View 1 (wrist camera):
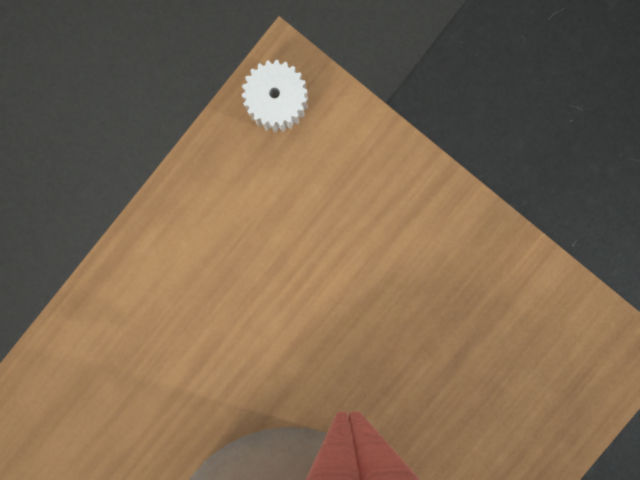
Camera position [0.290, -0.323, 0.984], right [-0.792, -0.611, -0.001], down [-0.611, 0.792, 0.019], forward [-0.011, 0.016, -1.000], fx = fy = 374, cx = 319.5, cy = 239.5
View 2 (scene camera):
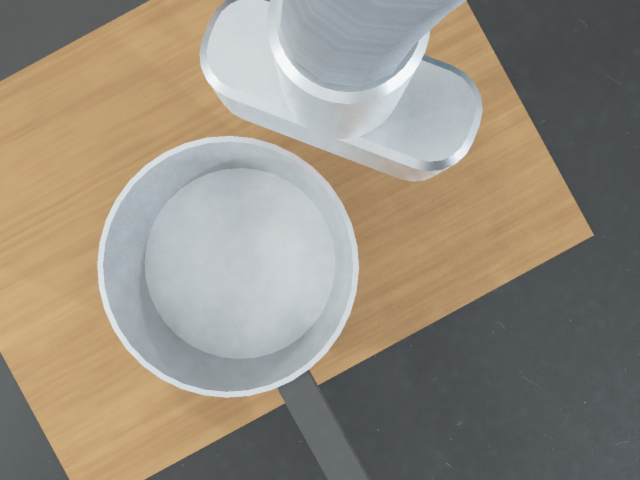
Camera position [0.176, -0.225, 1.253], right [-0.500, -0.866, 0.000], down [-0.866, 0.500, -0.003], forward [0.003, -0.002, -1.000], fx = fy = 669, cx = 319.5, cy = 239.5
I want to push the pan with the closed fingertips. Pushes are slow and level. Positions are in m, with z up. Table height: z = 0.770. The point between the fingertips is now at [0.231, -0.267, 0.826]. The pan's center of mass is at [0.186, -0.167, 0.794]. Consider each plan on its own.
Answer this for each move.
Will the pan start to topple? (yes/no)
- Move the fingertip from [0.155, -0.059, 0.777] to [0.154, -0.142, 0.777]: no
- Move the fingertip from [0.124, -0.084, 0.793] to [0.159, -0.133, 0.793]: no
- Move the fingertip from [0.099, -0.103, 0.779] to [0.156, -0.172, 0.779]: no
